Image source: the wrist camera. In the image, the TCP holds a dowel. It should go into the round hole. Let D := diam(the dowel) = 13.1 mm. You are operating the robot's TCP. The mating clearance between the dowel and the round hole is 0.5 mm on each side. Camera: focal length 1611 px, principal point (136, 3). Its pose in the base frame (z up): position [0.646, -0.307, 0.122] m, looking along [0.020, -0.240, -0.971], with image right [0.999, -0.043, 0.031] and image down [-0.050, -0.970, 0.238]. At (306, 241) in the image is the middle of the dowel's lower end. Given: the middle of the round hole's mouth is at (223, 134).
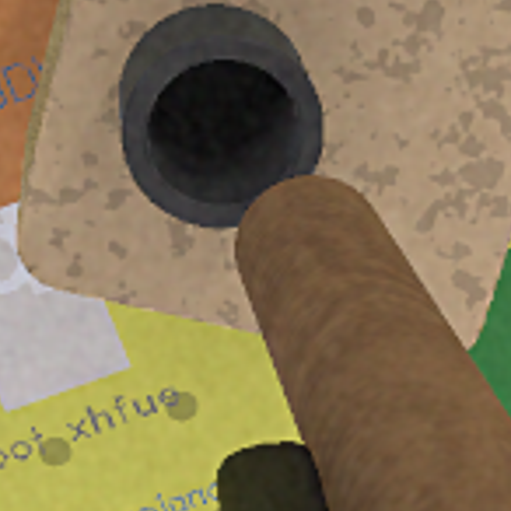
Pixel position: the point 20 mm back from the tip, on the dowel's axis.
(355, 338)
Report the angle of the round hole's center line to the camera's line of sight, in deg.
19
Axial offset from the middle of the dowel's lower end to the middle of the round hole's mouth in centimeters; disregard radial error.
0.93 cm
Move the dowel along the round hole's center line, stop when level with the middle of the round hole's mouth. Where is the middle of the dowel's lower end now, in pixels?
(293, 203)
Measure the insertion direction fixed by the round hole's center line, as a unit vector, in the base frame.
[0.00, 0.00, -1.00]
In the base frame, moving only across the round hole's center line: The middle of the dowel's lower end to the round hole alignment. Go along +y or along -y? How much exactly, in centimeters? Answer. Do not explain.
0.71 cm +y
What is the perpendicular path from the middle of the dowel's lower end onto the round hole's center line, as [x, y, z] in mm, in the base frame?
[-6.3, 7.1, 0.0]
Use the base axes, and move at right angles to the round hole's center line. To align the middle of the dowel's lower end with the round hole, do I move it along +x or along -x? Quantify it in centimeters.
0.63 cm -x
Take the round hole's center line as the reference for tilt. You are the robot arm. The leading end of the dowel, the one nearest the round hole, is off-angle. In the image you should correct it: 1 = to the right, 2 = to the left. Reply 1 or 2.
1
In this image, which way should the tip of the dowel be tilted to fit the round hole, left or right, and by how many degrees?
Right, 3 degrees
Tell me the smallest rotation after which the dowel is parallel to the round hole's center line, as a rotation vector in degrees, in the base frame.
[1, -3, 0]
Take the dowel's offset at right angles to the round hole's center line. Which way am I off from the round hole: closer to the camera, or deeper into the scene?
Deeper into the scene.
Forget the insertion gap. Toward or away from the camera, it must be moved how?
Toward the camera
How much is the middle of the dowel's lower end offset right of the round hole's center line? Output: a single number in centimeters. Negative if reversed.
0.43
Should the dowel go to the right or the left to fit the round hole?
It should go to the left.
